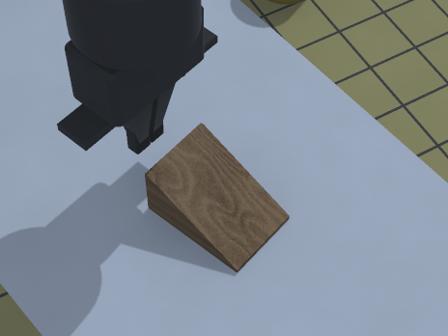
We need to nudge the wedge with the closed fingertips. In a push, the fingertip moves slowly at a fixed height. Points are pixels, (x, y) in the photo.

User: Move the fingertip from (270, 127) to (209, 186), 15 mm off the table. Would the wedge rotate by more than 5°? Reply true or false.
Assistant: false
